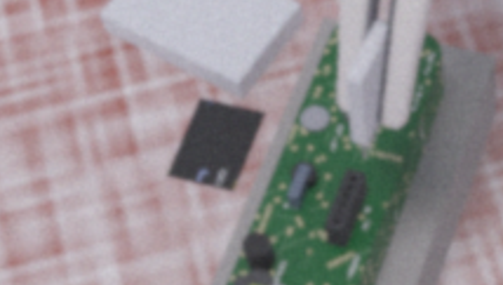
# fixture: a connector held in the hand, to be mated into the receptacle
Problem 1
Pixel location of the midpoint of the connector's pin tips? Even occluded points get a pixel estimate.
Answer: (374, 135)
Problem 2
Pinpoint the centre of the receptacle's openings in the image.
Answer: (344, 199)
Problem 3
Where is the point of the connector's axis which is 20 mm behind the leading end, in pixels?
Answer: (370, 81)
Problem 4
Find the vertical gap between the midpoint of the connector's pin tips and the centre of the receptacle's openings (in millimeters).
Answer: 20.9
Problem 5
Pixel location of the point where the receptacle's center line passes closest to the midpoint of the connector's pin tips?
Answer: (335, 149)
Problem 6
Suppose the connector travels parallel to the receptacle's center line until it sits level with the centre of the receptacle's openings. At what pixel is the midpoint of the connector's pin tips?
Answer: (381, 185)
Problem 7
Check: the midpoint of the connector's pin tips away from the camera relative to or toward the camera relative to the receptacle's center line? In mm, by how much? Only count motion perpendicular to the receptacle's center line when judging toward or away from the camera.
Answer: 2.3 mm away
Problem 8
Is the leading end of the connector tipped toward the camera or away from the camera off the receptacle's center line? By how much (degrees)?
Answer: 1 degree away
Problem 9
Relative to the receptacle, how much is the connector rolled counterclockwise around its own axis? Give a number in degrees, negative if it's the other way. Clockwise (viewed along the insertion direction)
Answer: -5
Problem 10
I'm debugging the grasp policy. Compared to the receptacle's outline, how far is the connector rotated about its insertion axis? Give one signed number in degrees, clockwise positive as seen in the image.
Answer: 5°
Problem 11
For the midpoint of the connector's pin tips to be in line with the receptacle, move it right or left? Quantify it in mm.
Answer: 9.6 mm left
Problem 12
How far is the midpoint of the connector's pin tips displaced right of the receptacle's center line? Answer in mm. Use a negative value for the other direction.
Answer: 9.6
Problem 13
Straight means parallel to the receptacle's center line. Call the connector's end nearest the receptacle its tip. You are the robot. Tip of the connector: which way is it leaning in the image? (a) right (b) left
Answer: b
